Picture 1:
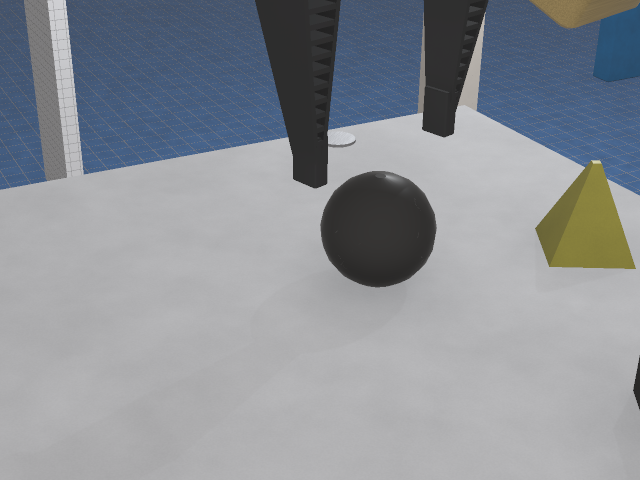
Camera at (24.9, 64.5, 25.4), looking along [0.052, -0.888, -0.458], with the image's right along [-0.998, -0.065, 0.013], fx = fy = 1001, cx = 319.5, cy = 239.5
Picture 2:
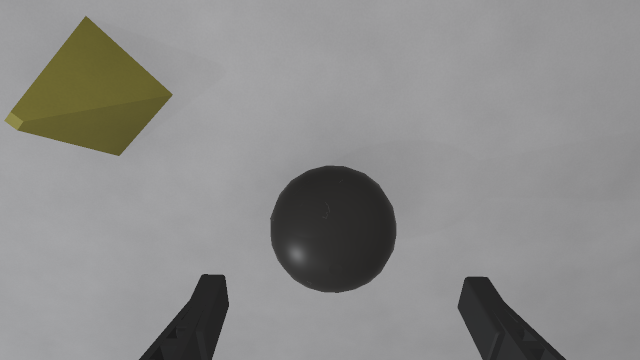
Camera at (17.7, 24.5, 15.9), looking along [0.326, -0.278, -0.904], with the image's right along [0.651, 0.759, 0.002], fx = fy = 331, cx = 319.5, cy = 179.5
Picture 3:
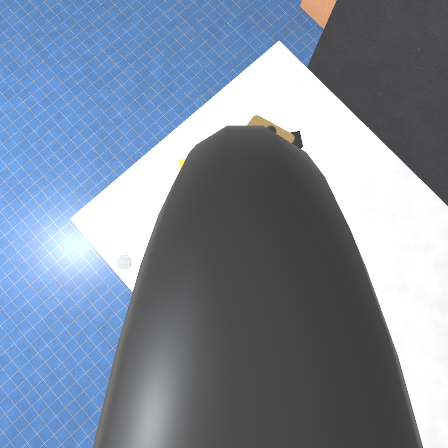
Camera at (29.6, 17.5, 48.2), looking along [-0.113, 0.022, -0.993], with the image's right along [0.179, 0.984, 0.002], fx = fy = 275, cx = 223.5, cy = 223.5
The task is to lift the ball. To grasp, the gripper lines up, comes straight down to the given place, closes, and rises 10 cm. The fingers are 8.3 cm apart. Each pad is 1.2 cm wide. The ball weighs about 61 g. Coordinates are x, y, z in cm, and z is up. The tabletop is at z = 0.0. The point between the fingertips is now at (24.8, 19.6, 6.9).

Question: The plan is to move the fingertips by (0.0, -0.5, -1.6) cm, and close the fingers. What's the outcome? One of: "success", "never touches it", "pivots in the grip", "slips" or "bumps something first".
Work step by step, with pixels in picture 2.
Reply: Open fingertips: (228, 268) and (433, 270)
Their height above the table: 5.3 cm
Way in: clear.
The fingers overlap it by 0.5 cm from their tips.
They meet a corner or a slope.
That's too steep for friction to hold.
Answer: slips

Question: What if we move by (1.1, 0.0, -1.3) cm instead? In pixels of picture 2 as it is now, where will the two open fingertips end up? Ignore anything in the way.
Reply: (256, 282) and (462, 284)
